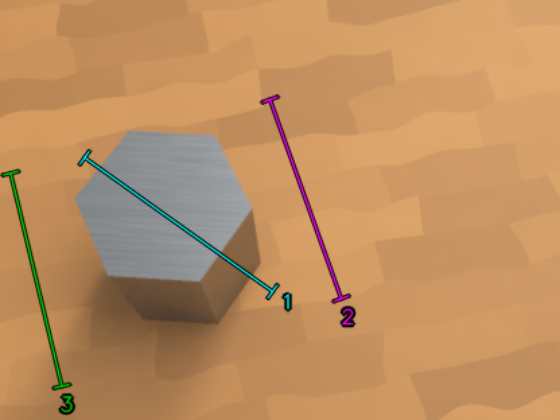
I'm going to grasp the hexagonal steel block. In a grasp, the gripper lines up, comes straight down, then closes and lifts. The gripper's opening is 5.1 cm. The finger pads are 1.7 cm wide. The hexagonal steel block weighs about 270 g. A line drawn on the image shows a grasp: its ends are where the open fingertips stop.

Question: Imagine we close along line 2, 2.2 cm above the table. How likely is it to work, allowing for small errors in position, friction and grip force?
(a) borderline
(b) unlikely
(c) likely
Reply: b
